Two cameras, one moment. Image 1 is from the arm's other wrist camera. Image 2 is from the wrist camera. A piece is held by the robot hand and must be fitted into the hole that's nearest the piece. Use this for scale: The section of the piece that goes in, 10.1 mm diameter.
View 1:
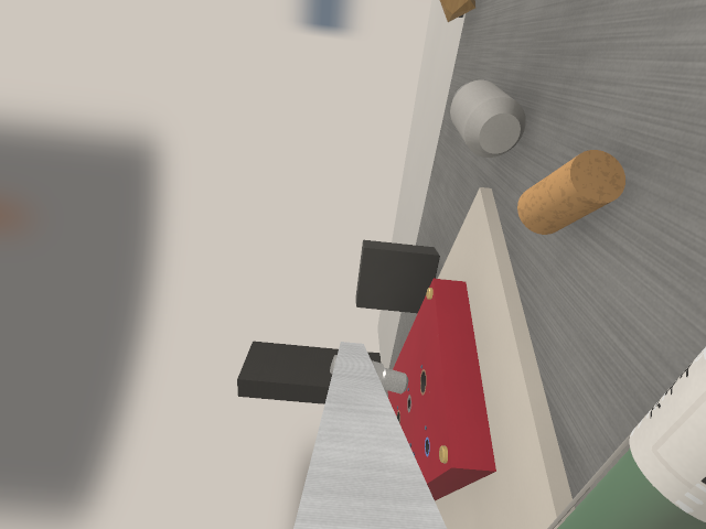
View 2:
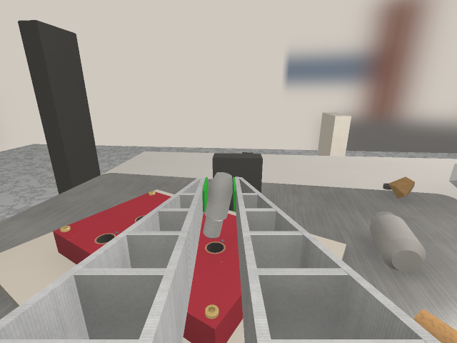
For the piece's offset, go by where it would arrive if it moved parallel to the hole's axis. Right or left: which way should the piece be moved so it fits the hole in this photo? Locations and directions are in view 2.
right
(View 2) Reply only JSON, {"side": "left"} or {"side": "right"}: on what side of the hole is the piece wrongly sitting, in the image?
{"side": "left"}
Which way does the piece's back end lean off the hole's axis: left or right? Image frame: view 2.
right
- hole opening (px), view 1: (423, 382)
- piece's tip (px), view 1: (405, 384)
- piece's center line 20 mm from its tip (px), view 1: (367, 373)
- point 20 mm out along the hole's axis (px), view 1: (383, 378)
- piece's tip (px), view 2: (211, 235)
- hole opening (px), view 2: (215, 247)
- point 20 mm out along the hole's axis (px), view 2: (214, 217)
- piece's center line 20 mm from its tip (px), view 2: (217, 204)
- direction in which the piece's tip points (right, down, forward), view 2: [-0.21, 0.93, 0.31]
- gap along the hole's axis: 8 mm
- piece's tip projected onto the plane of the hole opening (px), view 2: (211, 247)
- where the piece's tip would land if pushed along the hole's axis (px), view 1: (422, 385)
